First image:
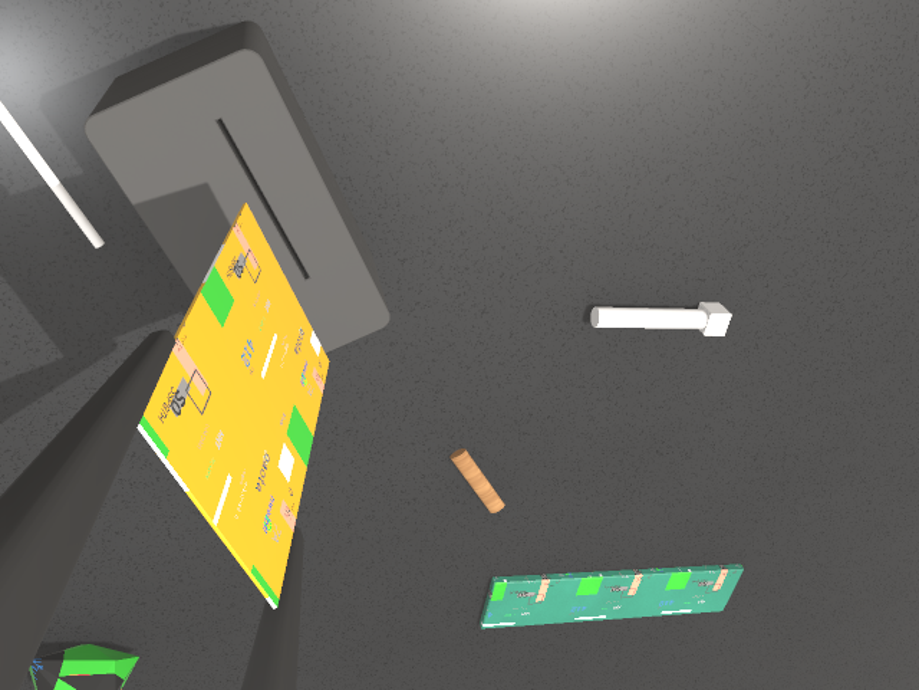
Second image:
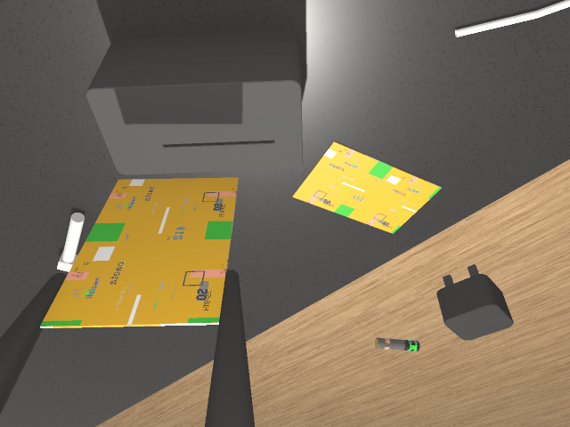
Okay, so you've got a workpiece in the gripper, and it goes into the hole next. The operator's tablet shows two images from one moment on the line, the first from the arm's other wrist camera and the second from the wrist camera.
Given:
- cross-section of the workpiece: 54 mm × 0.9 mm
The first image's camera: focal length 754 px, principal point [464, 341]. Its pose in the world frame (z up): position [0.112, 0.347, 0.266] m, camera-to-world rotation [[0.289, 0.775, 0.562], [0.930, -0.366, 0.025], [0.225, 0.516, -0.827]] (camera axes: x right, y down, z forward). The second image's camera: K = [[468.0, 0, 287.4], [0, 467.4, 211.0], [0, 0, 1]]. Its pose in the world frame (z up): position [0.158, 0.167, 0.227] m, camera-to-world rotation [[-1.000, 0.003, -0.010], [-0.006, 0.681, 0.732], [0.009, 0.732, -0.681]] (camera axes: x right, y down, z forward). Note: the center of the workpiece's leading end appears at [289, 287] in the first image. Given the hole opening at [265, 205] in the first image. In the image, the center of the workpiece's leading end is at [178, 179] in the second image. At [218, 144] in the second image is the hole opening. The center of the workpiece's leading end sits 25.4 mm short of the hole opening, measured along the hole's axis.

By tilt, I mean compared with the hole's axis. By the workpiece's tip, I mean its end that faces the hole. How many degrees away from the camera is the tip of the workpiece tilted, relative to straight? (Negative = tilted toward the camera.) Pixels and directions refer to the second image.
12°
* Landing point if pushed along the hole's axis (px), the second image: [186, 143]

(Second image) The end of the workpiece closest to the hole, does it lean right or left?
It leans right.

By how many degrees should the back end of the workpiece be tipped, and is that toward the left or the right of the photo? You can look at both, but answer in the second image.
3°, toward the right.
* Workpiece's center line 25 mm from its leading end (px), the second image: [168, 210]

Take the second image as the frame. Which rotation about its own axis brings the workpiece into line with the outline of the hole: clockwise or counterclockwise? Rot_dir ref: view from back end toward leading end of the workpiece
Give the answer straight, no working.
Counterclockwise

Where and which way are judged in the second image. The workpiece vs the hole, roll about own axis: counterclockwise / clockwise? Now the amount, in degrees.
2° clockwise
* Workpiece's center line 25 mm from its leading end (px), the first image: [272, 338]
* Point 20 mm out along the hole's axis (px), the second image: [214, 171]
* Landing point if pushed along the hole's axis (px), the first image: [286, 249]
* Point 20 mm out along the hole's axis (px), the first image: [266, 231]
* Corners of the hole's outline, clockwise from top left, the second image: [164, 145], [272, 140], [272, 143], [165, 147]
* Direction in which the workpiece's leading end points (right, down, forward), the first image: [-0.02, -0.57, 0.82]
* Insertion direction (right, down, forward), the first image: [-0.22, -0.52, 0.83]
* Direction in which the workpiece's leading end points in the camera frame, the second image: [-0.02, -0.57, 0.82]

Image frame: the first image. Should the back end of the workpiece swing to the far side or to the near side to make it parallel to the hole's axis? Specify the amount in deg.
4° to the near side

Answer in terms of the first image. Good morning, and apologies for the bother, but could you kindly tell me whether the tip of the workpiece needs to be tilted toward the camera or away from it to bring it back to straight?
Away
